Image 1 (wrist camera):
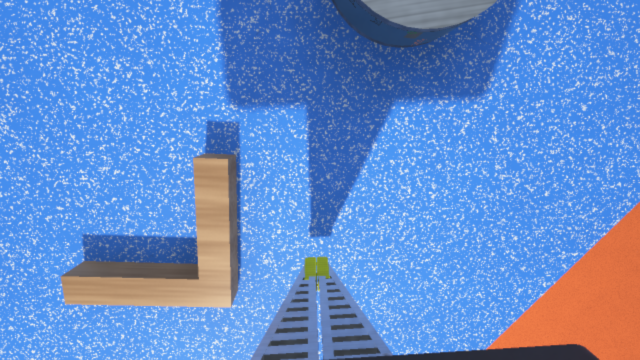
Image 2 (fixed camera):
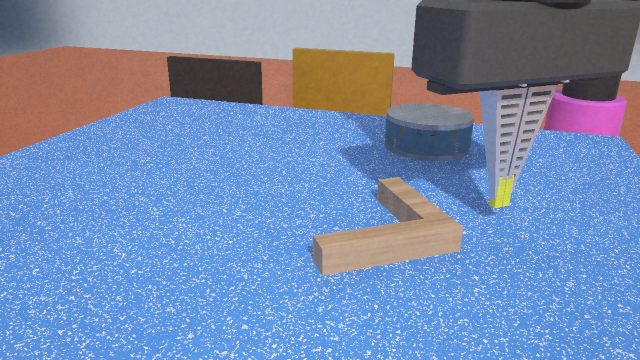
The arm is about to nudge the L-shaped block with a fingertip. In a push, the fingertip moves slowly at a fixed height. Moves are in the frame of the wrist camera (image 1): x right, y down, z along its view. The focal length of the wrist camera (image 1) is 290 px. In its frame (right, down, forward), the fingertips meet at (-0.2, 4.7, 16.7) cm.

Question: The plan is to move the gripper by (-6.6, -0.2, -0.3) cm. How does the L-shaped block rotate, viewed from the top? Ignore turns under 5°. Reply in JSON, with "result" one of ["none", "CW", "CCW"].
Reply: {"result": "none"}
